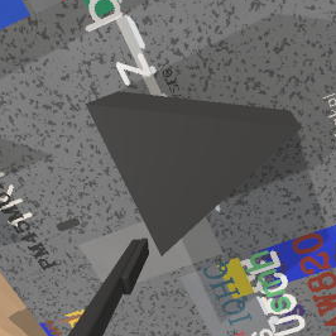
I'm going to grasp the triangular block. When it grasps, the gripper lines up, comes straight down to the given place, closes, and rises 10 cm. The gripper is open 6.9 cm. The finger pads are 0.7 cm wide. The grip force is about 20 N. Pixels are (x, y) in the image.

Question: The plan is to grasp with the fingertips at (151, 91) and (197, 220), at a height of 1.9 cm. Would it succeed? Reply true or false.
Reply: true
